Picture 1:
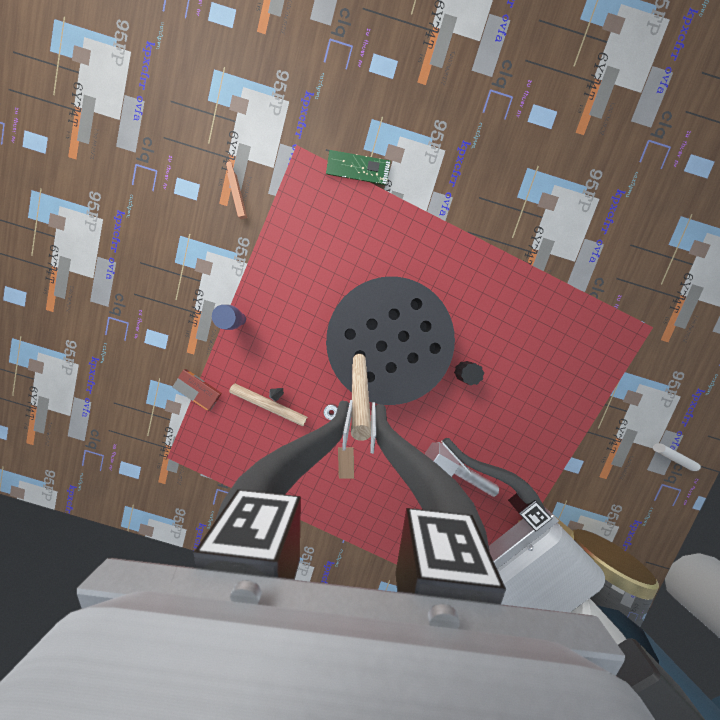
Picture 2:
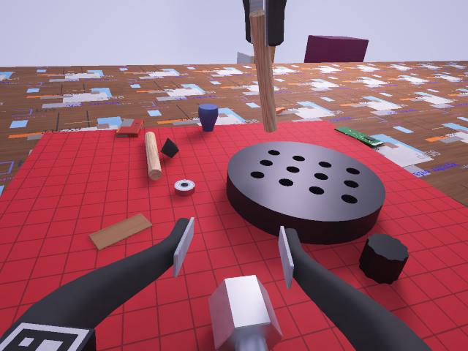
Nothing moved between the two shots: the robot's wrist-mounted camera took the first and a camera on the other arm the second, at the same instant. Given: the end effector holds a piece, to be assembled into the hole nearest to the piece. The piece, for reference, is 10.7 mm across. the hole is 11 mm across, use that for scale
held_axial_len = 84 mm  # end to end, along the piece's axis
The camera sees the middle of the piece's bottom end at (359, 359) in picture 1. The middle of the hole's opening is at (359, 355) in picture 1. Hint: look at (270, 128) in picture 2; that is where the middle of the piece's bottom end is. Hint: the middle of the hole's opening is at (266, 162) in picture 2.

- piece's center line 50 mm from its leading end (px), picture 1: (360, 395)
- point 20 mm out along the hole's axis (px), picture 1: (359, 357)
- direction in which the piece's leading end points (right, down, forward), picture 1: [-0.02, -0.45, 0.89]
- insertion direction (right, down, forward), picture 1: [0.02, -0.11, 0.99]
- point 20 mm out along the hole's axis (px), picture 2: (269, 140)
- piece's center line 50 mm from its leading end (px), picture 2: (264, 68)
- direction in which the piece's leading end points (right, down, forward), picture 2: [0.18, 0.69, 0.70]
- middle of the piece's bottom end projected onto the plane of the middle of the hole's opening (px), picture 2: (265, 163)
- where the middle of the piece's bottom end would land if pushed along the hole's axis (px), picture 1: (360, 356)
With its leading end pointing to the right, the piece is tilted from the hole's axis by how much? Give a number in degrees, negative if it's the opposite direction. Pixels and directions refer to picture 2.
11.0
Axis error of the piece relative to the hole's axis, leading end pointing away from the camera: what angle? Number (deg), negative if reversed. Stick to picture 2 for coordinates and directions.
17.8
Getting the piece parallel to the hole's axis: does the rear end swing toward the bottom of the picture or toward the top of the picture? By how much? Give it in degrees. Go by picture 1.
up, 20.7°
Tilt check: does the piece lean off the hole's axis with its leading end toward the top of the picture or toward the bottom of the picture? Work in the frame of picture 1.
up
